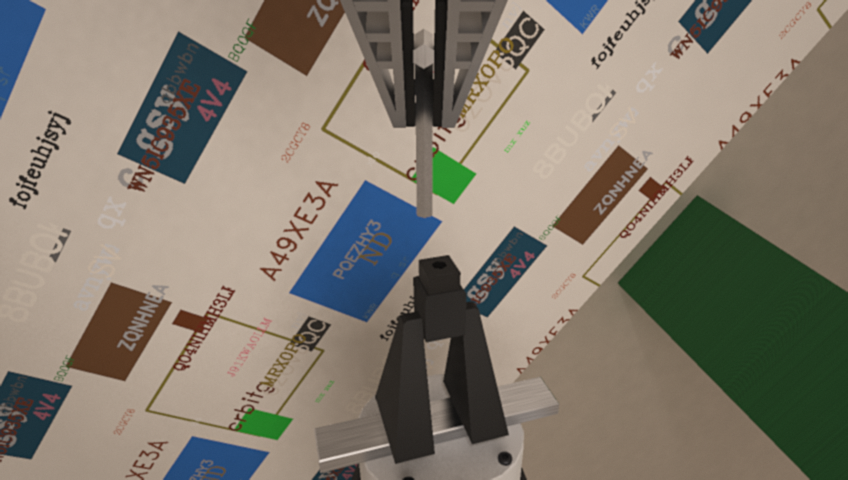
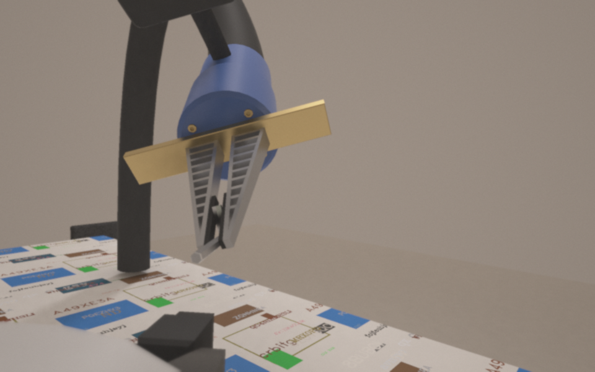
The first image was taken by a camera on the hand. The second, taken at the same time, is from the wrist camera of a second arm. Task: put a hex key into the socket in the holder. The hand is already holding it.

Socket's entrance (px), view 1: (439, 265)
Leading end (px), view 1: (424, 214)
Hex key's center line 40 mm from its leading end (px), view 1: (423, 50)
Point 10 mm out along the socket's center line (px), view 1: (439, 236)
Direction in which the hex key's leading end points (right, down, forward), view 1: [0.00, 0.86, 0.51]
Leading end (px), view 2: (196, 258)
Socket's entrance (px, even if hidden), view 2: (196, 330)
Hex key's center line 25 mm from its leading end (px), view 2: (215, 244)
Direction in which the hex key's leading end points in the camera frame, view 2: [-0.06, 0.05, -1.00]
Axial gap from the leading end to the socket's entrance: 25.5 mm
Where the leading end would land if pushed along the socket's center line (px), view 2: (167, 275)
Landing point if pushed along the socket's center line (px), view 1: (425, 297)
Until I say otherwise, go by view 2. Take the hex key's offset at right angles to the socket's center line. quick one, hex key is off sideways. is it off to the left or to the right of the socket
to the left
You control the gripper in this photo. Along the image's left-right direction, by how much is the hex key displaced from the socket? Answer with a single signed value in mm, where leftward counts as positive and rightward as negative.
+8.2 mm
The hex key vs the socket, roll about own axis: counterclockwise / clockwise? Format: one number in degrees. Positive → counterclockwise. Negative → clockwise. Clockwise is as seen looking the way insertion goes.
-16
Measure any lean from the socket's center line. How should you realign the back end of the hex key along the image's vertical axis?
Tilt it down
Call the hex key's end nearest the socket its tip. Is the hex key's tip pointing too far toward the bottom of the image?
Yes
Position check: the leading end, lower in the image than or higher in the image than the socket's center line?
Higher
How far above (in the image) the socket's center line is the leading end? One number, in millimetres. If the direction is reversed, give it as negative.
15.4
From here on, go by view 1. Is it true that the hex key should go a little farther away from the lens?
Yes
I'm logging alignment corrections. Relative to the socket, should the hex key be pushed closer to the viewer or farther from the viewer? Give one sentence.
It should be pushed farther from the viewer.
